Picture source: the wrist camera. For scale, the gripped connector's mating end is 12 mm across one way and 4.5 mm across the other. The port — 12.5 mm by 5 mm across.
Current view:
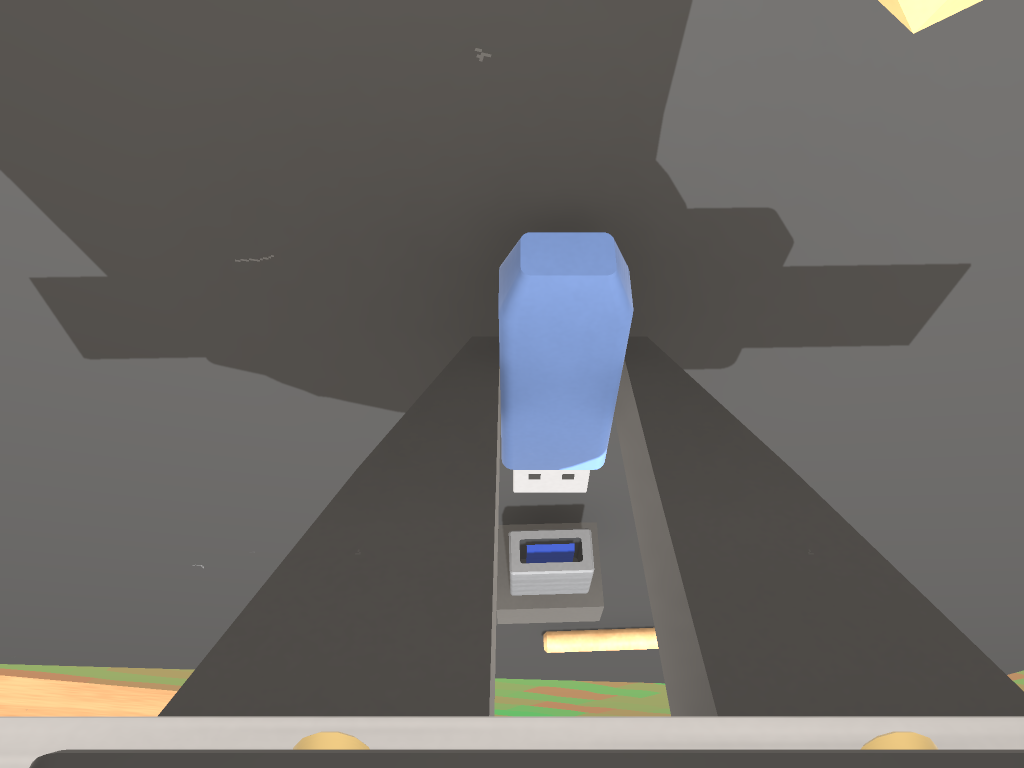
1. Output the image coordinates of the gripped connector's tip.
(549, 480)
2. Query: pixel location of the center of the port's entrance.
(551, 550)
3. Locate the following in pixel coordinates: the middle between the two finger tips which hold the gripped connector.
(557, 370)
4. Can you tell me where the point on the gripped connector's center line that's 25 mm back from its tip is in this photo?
(556, 396)
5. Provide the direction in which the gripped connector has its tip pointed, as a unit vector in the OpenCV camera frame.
[0.00, 0.57, 0.82]
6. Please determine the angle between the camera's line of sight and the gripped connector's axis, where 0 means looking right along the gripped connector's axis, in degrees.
28.0
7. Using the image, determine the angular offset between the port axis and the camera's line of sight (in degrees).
19.7
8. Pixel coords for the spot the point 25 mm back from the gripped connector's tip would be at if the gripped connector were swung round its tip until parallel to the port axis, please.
(556, 405)
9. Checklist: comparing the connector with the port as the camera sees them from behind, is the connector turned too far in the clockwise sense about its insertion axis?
Yes
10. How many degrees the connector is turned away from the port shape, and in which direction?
1.7° clockwise
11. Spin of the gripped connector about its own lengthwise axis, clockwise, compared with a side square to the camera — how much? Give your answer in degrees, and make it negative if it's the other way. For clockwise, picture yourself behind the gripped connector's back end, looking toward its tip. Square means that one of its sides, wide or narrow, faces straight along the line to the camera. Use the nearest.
-5.6
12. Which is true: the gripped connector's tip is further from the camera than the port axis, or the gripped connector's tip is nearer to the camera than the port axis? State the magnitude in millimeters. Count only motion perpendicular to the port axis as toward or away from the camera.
0.2 mm nearer
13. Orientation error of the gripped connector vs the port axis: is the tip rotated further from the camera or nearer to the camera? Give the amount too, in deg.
3.5° nearer
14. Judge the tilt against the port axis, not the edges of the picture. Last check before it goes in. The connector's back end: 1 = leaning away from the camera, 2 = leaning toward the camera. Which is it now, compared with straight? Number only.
1
